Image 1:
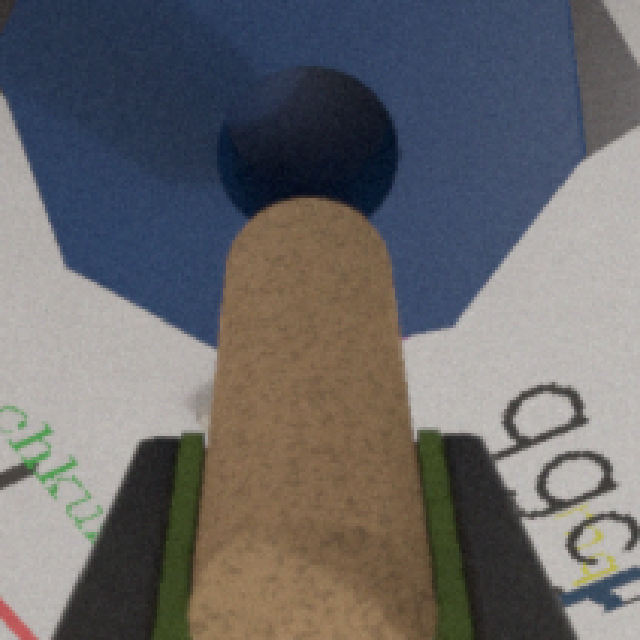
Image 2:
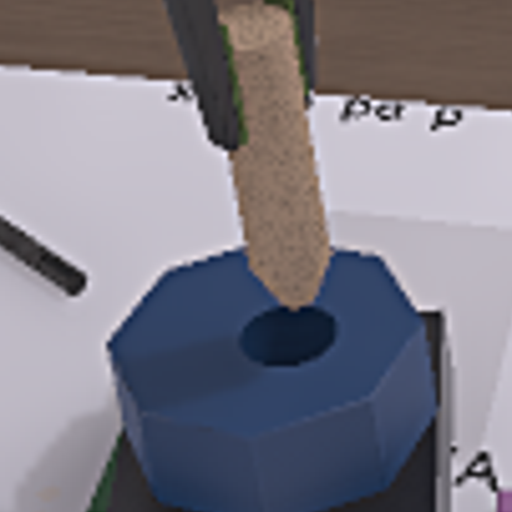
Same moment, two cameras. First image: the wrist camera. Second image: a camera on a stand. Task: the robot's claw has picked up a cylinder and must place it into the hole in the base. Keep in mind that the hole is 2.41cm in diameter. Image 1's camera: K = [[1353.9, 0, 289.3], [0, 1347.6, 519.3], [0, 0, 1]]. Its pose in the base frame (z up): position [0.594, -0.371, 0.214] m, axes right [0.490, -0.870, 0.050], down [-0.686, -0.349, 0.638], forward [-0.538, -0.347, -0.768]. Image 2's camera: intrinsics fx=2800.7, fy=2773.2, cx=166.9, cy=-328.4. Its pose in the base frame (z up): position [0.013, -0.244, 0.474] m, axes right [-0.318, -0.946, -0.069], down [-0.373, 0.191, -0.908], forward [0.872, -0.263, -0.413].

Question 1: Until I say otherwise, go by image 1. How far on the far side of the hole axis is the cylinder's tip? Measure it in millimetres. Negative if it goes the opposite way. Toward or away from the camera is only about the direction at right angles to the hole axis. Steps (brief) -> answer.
Image 1: tip at (308, 237), hole at (308, 157)
Image 2: tip at (297, 296), hole at (288, 335)
Let g be the gap along the axis, d the offset away from image 1's camera, and s the offset to the right in image 1
s ≈ -0.1 mm
In image 1 it looks 9.7 mm out along the axis: 0.34 g + 0.94 d = 9.7
In image 2 it looks 8.6 mm out along the axis: 0.8 g - 0.43 d + 0.42 s = 8.6
Solving: g = 13.7 mm, d = 5.4 mm
=> 5.4
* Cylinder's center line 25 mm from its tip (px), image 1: (309, 327)
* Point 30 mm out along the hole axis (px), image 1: (309, 250)
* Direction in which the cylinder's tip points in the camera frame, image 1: [0.01, -0.58, 0.82]
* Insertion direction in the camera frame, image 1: [0.01, -0.58, 0.82]
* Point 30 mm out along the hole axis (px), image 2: (269, 234)
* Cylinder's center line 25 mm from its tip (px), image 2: (281, 210)
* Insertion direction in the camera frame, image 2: [0.17, 0.90, 0.40]
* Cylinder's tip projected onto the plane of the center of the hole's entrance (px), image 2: (305, 342)
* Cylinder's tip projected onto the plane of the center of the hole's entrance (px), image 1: (308, 196)
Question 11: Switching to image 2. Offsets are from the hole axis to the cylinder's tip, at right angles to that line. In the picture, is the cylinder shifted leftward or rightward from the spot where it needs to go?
It's shifted rightward.
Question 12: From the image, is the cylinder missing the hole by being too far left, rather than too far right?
No
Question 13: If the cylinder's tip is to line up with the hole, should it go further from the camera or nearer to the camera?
Further
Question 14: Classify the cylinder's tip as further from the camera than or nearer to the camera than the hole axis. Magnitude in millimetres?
3.9 mm nearer
